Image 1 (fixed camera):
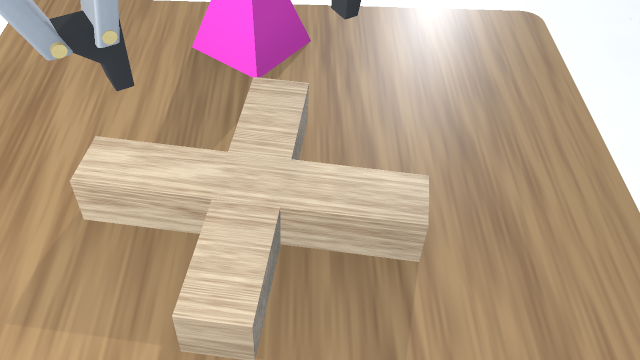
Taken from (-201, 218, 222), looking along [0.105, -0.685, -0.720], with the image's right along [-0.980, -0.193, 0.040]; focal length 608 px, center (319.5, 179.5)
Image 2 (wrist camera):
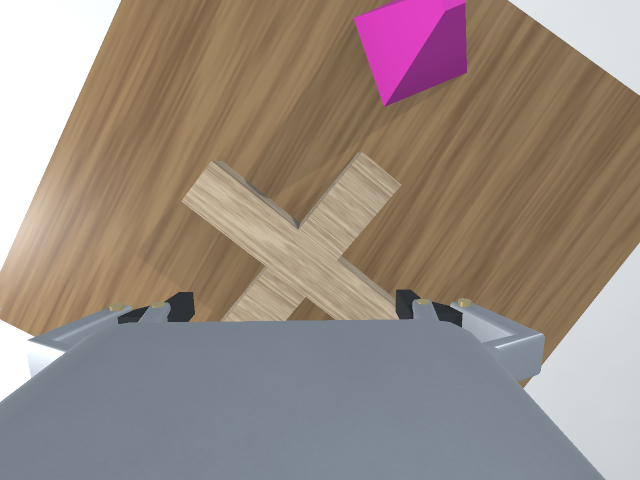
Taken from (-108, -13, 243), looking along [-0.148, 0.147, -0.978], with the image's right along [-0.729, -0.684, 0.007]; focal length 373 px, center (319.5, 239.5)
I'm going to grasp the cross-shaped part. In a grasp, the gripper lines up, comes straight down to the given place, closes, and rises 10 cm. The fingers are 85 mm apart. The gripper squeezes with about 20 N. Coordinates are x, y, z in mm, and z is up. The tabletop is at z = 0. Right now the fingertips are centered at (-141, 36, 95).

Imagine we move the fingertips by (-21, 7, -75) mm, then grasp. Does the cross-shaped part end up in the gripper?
No

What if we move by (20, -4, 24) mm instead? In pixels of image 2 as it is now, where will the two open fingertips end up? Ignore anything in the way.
(133, 284) and (376, 281)

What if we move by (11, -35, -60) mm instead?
(252, 207) and (403, 206)
